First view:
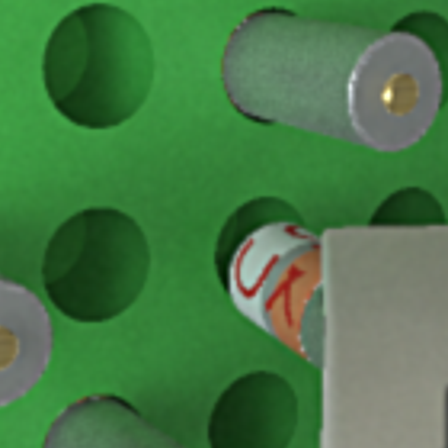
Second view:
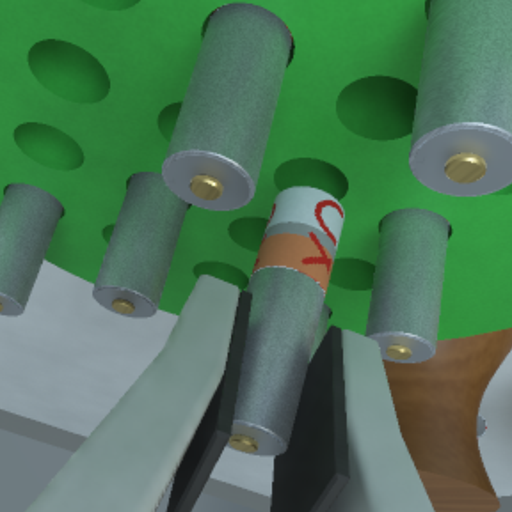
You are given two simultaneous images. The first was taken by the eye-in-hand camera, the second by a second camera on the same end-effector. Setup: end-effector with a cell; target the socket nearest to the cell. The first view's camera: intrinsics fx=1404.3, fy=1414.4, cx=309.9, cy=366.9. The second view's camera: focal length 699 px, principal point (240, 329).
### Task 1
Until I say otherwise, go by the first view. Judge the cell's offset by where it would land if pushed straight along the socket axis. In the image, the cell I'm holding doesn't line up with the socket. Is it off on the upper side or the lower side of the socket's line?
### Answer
lower
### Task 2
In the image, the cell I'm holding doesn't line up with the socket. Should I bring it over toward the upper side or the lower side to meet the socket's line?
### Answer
upper
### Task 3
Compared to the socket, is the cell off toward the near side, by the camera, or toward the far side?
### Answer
Toward the near side, 3 mm.
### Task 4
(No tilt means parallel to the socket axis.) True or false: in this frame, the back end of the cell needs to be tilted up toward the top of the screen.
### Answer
True
